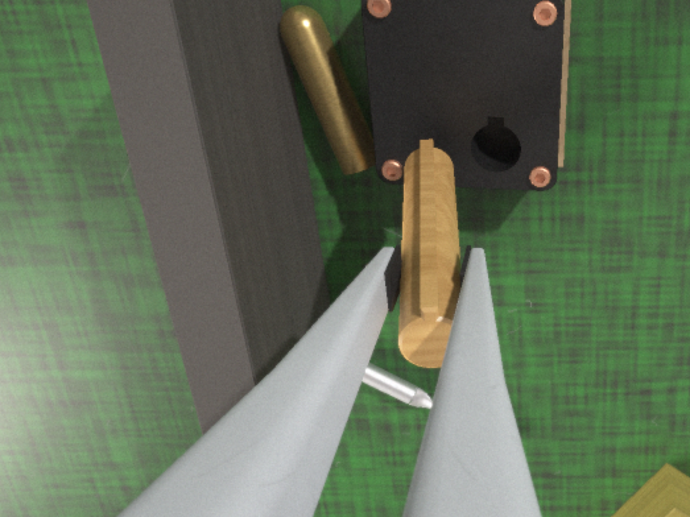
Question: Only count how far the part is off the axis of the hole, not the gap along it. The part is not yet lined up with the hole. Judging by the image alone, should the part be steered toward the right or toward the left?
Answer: Toward the right
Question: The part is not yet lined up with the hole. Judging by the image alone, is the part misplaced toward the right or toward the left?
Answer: Toward the left
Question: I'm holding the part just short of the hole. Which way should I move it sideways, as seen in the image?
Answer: Right.
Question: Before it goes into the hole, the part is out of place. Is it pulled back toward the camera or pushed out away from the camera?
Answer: Pushed out
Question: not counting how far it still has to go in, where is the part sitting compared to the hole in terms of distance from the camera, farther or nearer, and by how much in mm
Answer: farther, 8 mm
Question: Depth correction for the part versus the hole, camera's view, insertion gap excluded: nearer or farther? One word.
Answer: nearer
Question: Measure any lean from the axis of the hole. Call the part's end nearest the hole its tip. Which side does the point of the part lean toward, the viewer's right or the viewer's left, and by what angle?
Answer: The viewer's left, 10°
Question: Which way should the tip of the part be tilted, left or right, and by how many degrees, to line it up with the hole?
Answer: Right, 10 degrees
